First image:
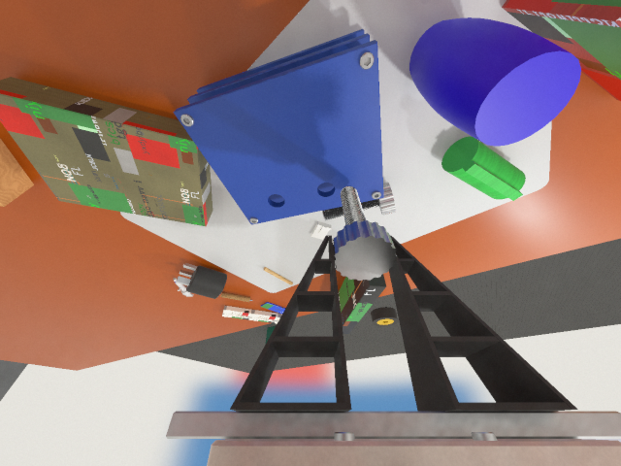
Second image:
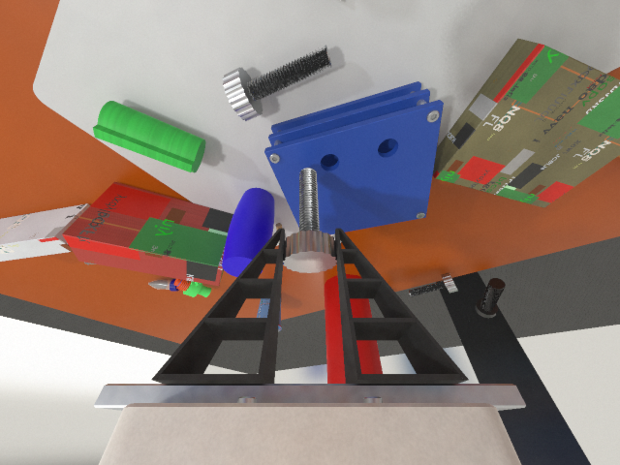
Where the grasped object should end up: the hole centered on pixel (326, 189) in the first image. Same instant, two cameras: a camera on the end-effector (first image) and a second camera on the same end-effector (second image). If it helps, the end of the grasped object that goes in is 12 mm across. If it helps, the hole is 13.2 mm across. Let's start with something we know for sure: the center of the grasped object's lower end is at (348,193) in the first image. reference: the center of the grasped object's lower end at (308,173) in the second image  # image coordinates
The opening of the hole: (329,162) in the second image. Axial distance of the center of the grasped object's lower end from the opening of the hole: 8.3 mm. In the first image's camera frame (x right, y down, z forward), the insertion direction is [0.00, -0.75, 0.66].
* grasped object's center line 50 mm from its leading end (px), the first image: (359,238)
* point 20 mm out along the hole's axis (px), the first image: (327,208)
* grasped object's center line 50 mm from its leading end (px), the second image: (309,237)
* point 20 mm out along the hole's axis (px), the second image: (331,179)
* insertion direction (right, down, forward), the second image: [0.00, -0.74, 0.67]
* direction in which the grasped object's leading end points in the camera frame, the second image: [-0.02, -0.85, 0.52]
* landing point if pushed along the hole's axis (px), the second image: (308,167)
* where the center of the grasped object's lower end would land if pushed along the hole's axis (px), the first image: (347,186)
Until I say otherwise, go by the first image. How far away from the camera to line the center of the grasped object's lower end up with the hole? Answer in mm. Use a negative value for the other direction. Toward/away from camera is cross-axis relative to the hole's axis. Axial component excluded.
0.5
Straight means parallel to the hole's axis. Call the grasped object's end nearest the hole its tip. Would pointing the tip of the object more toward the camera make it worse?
No
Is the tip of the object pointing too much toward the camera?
No
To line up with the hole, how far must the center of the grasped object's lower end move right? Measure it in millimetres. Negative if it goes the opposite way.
-15.5
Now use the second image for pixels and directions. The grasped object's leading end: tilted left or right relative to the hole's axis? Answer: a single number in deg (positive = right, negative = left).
0
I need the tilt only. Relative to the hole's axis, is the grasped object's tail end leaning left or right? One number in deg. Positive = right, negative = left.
0
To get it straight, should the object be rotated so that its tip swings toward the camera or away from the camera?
Away from the camera
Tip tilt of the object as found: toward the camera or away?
As found, the tip is tilted 11° toward the camera.
